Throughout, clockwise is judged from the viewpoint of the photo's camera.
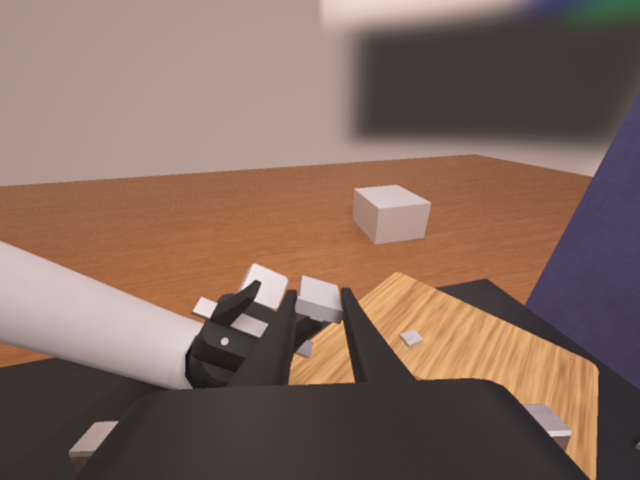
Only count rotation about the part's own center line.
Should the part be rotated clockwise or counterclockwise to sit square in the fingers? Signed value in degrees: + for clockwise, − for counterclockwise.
-20
